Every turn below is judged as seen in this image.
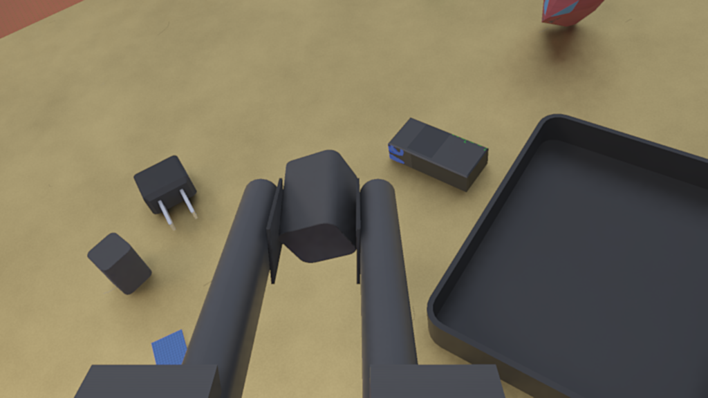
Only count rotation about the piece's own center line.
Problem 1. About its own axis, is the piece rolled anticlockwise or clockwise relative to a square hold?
anticlockwise
